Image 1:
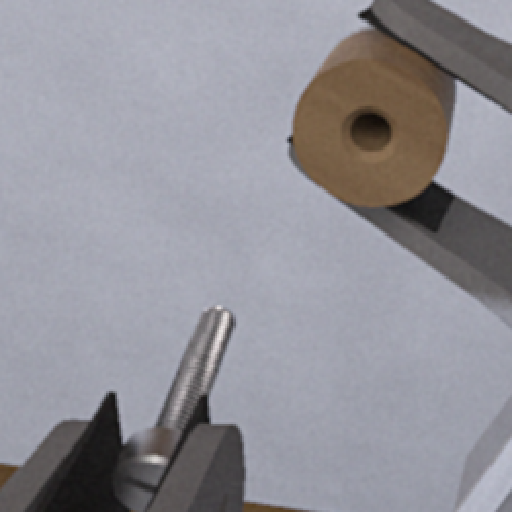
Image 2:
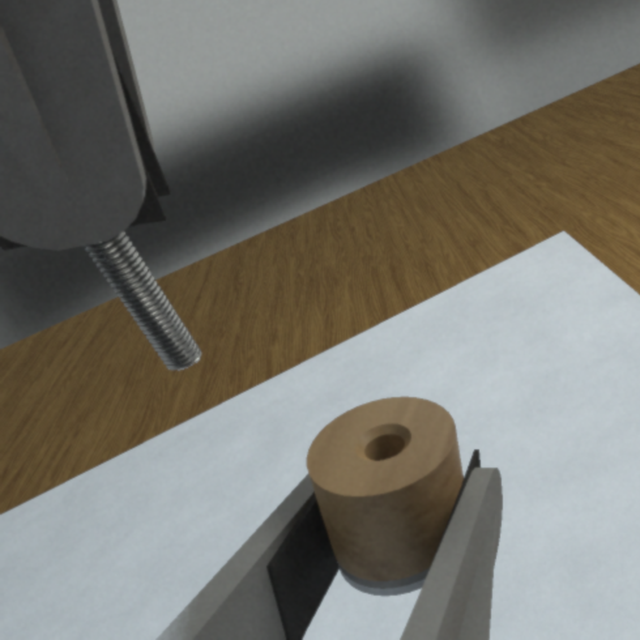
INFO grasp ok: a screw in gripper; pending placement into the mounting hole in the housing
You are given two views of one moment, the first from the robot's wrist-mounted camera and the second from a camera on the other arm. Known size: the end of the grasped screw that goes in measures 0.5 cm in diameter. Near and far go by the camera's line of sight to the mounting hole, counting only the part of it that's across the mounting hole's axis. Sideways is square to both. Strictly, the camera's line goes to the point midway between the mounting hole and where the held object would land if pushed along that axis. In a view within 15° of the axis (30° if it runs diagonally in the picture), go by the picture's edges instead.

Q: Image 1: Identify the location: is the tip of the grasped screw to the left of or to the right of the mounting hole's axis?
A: left

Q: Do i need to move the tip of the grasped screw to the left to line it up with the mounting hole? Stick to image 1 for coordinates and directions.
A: no

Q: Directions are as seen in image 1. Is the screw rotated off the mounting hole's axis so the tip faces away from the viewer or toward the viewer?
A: toward

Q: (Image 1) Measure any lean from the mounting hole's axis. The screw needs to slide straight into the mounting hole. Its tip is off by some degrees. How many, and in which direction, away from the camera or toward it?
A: 7 degrees, toward the camera.

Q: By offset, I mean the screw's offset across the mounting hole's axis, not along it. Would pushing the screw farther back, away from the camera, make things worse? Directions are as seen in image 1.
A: Yes

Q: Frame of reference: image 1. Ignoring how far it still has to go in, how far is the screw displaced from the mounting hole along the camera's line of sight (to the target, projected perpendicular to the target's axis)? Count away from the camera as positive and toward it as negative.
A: +30.1 mm

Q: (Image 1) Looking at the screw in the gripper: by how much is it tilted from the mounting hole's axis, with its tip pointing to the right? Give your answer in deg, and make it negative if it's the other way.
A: -5
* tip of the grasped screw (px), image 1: (218, 319)
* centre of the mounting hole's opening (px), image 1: (370, 134)
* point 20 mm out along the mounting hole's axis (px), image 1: (347, 189)
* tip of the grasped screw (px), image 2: (185, 360)
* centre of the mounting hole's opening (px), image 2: (383, 441)
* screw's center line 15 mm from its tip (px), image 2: (131, 280)
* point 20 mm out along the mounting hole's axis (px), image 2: (358, 334)
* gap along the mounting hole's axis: 11.1 mm
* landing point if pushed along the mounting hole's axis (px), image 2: (207, 416)
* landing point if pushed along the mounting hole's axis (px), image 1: (239, 281)

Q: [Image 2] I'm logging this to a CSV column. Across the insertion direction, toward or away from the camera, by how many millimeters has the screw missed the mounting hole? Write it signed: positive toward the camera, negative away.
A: -21.7

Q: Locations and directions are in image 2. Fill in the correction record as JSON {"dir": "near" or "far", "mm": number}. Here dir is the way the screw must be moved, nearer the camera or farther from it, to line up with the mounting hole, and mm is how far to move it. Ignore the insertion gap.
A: {"dir": "near", "mm": 21.7}

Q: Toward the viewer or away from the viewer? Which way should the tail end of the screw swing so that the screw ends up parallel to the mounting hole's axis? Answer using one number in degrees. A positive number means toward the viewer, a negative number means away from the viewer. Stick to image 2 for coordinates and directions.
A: 0

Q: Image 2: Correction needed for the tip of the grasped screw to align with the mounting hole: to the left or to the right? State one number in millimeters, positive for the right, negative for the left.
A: 22.1

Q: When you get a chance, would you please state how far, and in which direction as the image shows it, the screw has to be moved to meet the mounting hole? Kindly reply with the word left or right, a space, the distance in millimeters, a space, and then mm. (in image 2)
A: right 22.1 mm
